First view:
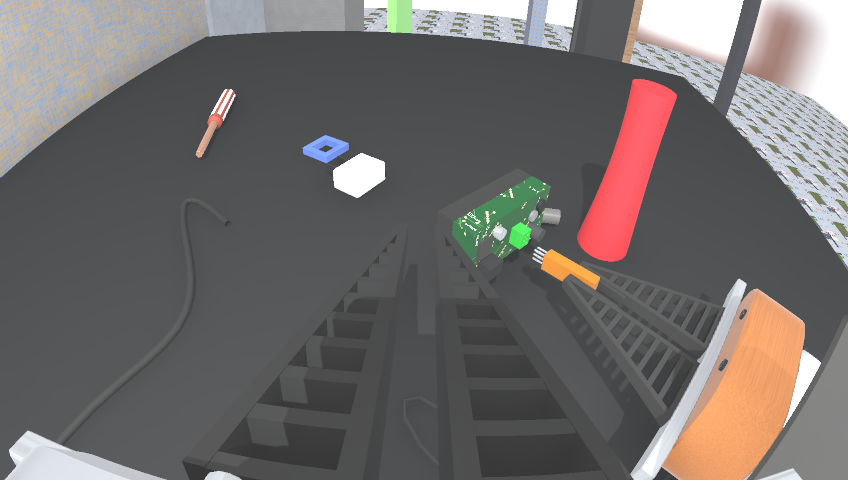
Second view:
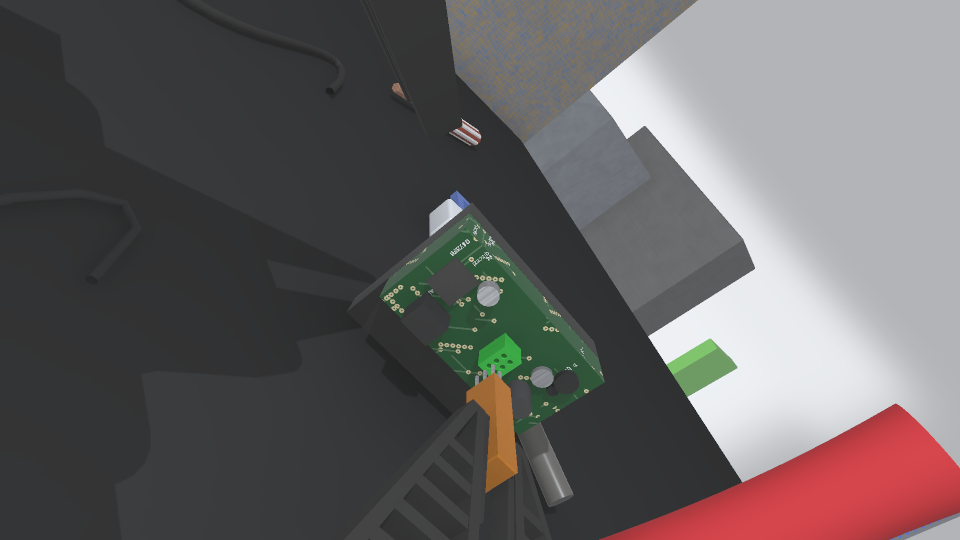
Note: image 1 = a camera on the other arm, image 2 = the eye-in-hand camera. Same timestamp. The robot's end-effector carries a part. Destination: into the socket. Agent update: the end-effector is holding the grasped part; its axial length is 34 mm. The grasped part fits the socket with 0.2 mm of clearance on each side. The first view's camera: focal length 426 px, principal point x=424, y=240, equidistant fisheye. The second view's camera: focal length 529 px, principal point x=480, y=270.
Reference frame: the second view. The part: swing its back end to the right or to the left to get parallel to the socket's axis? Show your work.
Leading end at x=488, y=374
30 mm back along its center line: x=490, y=461
If it were straight, that would be at x=481, y=462
The difference has a component of 8.3 px to the right
At about 5.02 px/mm, that's 8.3 / 5.02 = 1.7 mm
Its back end leans asin(1.7 / 30) = 3° that way, so its leading end points to the left
=> Left
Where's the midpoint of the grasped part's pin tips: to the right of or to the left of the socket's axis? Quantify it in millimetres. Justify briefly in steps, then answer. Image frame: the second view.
Leading end at x=488, y=374, socket at x=499, y=364
Gap along the axis ≈ 9.0 mm
Pushed straight in, it lands at x=489, y=355
Its miss has a component of 10.3 px to the left
Scale that way ≈ 3.74 px/mm
Offset = 10.3 / 3.74 = 2.8 mm
=> 2.8 mm left
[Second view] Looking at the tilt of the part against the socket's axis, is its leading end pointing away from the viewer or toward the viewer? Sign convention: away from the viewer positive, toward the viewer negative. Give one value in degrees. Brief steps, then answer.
If it were straight, the part would be seen about 35° from end-on
It's seen about 34° from end-on
Its back end leans 35 - 34 = 1° toward the viewer, so its leading end points away from the viewer
=> 1
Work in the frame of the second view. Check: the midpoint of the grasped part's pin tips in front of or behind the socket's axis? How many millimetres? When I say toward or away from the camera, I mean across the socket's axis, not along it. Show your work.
The second view: leading end at x=488, y=374, socket at x=499, y=364
The first view: leading end at x=535, y=252, socket at x=525, y=239
Let g be the gap along the axis, d the offset away from the second view's camera, and s the offset to the right in the second view
s ≈ -2.8 mm
In the second view it looks 2.7 mm out along the axis: 0.56 g + 0.83 d + 0.01 s = 2.7
In the first view it looks 7.4 mm out along the axis: 0.93 g + 0.36 d = 7.4
Solving: g = 9.0 mm, d = -2.8 mm
=> 2.8 mm in front
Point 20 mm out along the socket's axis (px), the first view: x=558, y=260
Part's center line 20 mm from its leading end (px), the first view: x=570, y=273
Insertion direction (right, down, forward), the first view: [-0.68, -0.50, 0.54]
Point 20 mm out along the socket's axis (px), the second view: x=497, y=412
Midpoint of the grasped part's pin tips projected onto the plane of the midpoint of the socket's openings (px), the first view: x=520, y=243
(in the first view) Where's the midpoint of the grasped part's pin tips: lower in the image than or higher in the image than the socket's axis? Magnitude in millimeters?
2.8 mm lower
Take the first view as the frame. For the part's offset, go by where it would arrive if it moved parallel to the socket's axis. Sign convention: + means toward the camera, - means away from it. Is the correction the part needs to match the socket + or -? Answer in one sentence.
The correction is -.
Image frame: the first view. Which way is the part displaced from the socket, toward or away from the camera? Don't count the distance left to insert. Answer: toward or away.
toward
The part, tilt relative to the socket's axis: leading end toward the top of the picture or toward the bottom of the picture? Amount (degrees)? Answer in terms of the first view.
3° down
